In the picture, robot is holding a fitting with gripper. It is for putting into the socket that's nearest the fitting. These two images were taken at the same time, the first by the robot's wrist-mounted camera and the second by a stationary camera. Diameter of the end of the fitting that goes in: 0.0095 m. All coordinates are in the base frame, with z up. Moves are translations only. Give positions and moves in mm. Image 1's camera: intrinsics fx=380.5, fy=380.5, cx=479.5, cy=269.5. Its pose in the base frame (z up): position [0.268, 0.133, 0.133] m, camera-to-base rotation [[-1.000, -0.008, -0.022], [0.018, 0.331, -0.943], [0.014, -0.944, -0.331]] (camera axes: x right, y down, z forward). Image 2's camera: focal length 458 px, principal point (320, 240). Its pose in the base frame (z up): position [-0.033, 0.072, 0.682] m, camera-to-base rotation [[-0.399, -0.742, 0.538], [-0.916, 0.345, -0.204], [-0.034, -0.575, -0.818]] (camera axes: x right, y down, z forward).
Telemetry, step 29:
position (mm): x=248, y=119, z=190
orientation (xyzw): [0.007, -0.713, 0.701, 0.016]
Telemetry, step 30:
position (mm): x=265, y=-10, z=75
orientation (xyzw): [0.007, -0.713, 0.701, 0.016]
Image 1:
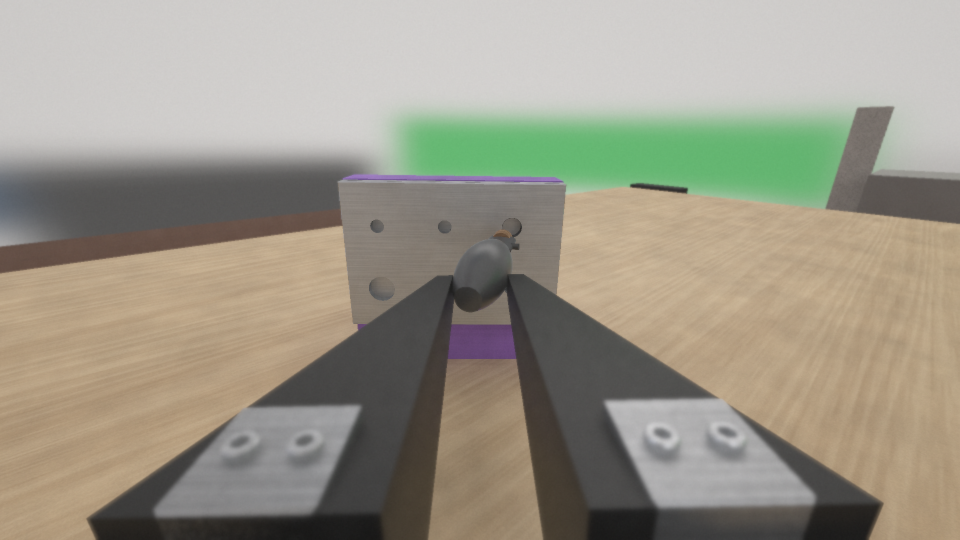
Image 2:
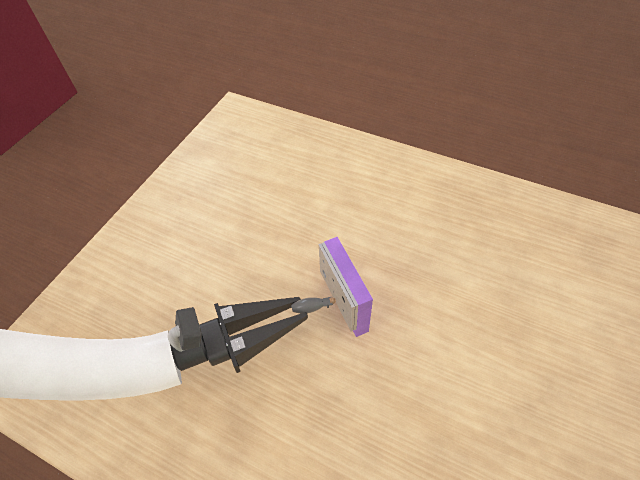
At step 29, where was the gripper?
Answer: x=248, y=119, z=190
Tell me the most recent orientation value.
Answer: [0.007, -0.713, 0.701, 0.016]
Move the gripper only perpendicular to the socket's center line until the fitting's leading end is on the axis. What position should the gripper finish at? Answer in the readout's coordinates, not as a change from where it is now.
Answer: x=260, y=-10, z=77
